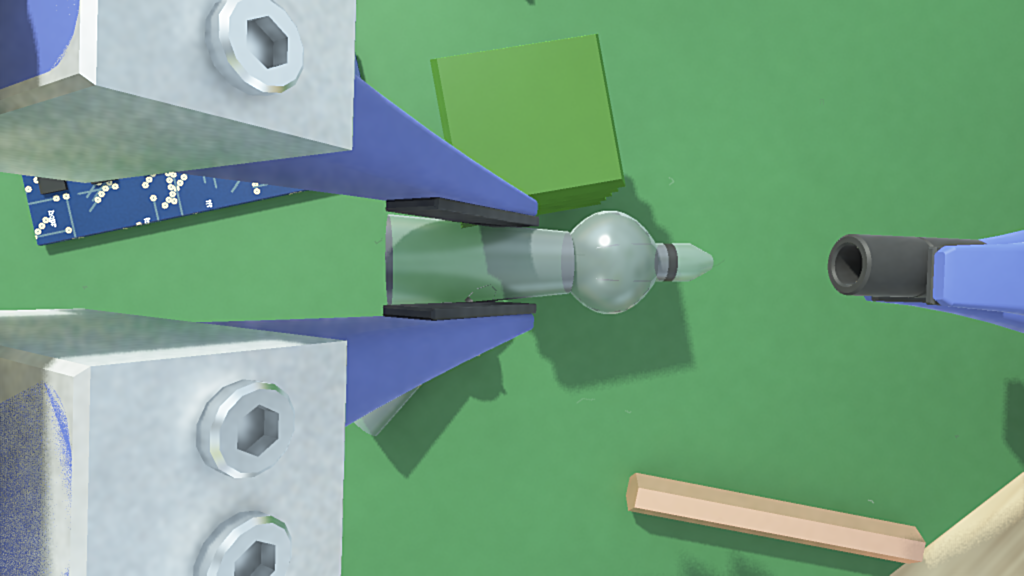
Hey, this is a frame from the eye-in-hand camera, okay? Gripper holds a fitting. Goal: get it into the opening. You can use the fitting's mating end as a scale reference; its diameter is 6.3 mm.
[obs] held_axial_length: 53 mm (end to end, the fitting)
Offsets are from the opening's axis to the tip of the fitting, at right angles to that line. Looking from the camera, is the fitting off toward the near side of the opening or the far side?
Far side

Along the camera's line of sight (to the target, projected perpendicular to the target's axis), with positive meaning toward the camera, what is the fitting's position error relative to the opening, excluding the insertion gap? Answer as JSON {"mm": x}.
{"mm": -6}

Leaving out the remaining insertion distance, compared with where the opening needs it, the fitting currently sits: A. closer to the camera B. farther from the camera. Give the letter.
B

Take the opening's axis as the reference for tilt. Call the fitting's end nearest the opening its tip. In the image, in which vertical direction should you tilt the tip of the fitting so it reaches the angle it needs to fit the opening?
Down

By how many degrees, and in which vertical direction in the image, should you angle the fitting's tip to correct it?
2° down
